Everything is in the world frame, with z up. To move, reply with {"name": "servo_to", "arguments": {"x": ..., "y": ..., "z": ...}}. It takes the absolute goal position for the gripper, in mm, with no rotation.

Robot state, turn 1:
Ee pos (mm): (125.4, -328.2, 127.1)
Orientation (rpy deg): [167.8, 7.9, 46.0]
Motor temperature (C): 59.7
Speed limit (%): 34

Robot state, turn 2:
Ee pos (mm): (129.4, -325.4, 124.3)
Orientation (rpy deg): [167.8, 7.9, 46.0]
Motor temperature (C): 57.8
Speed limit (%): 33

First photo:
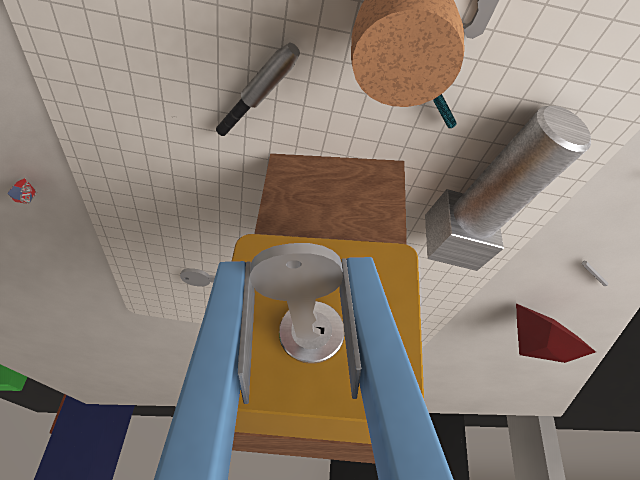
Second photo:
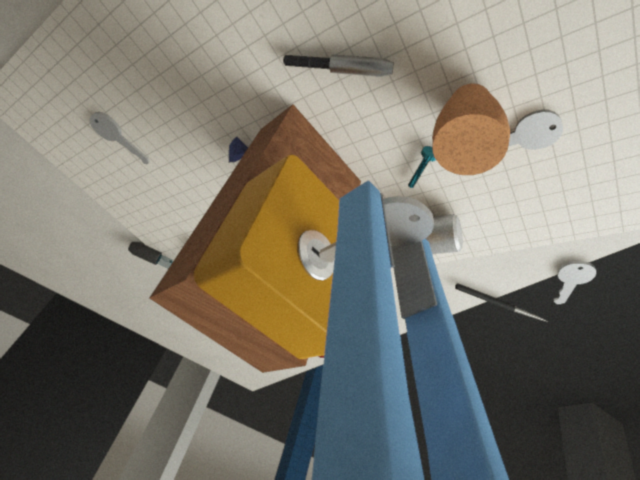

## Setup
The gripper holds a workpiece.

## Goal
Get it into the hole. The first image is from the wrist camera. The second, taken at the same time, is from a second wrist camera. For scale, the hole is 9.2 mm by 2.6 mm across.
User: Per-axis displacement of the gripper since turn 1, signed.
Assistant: (4.0, 2.8, -2.8)
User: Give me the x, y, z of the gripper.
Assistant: (129.4, -325.4, 124.3)
